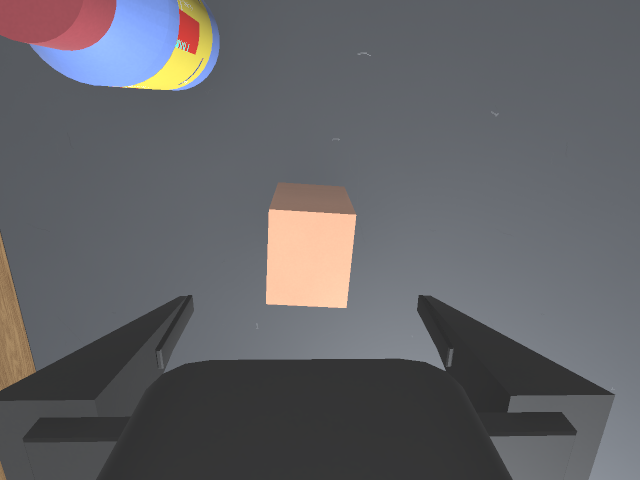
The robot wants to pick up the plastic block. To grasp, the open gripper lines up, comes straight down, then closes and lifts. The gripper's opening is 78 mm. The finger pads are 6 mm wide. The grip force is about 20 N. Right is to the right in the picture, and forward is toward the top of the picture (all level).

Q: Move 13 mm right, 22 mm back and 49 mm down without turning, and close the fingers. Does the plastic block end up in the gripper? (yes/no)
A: no

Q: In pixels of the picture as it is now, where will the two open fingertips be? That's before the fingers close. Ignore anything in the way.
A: [253, 293] and [414, 293]

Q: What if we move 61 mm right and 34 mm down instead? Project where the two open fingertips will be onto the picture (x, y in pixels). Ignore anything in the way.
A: [358, 262] and [536, 262]

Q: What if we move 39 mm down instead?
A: [217, 260] and [394, 260]

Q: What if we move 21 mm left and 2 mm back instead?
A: [134, 310] and [358, 309]

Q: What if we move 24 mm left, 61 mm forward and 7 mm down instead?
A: [100, 118] and [351, 121]

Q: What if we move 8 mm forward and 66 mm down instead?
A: [227, 223] and [384, 224]

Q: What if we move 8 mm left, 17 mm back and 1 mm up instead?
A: [176, 347] and [393, 346]

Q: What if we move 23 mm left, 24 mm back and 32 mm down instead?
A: [165, 318] and [342, 318]

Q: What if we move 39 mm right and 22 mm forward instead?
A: [304, 240] and [536, 241]
